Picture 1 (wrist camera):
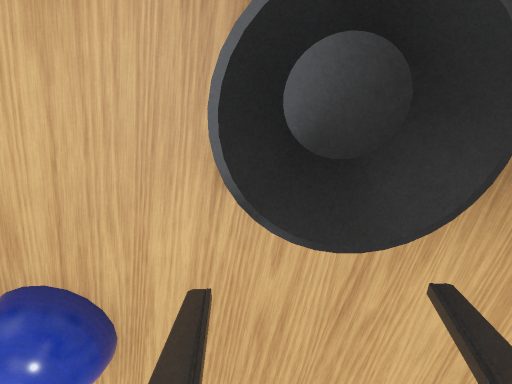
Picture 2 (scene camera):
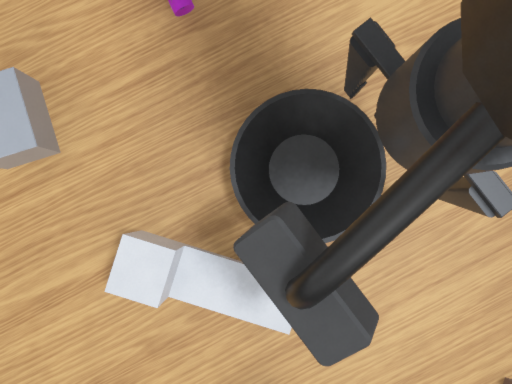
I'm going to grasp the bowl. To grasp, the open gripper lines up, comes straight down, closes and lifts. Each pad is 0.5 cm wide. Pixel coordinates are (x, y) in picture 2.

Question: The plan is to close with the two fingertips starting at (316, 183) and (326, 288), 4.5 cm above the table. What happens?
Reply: The fingers miss it, and close on air.
